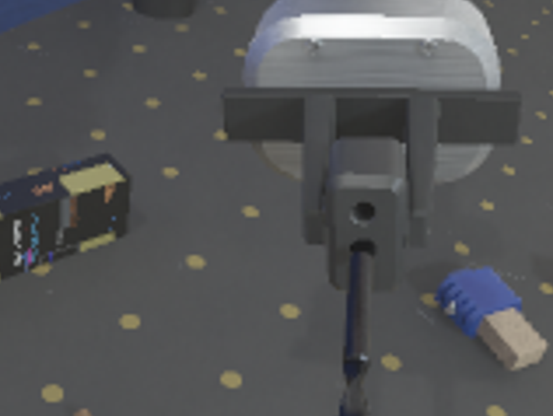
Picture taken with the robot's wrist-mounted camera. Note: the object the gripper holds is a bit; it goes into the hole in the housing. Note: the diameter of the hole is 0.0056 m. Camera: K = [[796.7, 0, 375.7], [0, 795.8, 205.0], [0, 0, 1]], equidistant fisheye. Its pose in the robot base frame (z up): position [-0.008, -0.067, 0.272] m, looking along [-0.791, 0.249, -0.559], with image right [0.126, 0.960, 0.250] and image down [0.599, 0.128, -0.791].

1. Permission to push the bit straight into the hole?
Yes. It's lined up and straight, so guide it straight in.
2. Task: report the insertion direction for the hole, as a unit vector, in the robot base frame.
[-0.99, 0.15, -0.02]
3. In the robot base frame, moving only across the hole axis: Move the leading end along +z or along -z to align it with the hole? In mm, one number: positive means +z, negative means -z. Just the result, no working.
0.0
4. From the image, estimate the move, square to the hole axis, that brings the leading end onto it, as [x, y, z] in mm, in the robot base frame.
[0.0, 0.0, 0.0]
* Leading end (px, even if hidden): [361, 259]
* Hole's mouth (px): [363, 213]
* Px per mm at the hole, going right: 4.3
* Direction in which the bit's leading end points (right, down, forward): [0.01, -0.56, 0.83]
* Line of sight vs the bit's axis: 37.9 deg
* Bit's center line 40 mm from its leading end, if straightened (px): [354, 398]
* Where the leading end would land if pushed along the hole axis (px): [363, 213]
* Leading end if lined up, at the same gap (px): [360, 259]
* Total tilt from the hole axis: 0.0 deg
